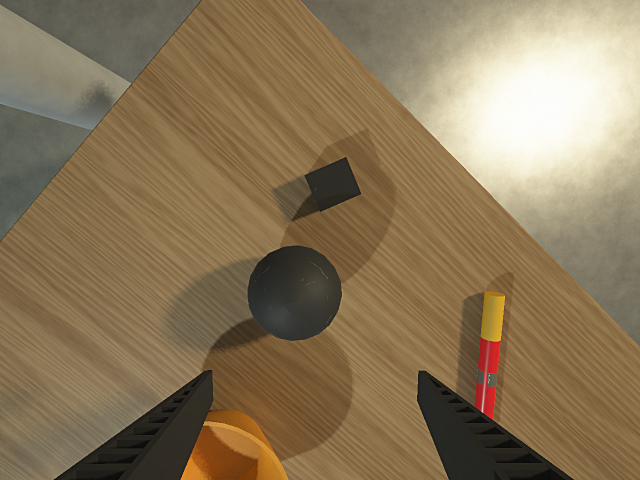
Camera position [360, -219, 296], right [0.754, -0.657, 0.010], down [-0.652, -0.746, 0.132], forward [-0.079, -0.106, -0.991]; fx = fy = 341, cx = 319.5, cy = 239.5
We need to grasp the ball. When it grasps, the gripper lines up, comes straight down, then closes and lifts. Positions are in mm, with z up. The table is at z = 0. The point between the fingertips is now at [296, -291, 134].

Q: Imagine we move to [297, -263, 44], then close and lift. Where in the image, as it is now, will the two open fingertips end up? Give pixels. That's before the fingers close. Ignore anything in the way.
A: [223, 293] and [360, 294]

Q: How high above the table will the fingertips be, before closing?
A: 44 mm

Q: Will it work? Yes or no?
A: Yes

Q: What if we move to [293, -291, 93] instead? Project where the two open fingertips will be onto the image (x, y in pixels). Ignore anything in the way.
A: [228, 352] and [394, 352]

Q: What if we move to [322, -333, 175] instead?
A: [302, 478] and [565, 477]

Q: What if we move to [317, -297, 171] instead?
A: [232, 415] and [493, 415]

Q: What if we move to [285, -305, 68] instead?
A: [243, 358] and [390, 358]
